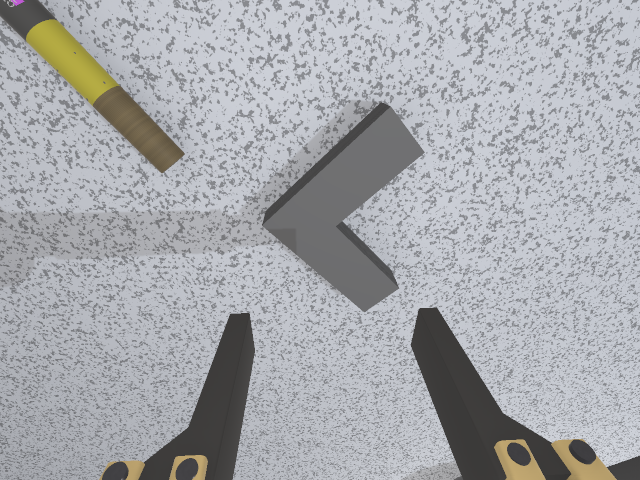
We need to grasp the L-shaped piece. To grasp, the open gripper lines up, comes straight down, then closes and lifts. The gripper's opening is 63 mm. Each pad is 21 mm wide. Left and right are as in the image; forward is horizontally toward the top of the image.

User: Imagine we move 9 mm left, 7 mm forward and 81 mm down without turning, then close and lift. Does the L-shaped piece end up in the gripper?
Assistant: Yes.

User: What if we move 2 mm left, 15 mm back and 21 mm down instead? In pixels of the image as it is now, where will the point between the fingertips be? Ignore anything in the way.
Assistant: (325, 320)

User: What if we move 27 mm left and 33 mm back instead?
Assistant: (271, 386)

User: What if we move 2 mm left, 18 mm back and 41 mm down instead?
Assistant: (322, 296)

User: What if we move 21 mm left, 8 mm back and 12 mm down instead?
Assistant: (283, 323)

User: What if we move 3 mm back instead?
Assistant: (334, 336)

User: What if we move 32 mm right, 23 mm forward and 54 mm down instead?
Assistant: (389, 215)

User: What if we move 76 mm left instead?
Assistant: (133, 337)
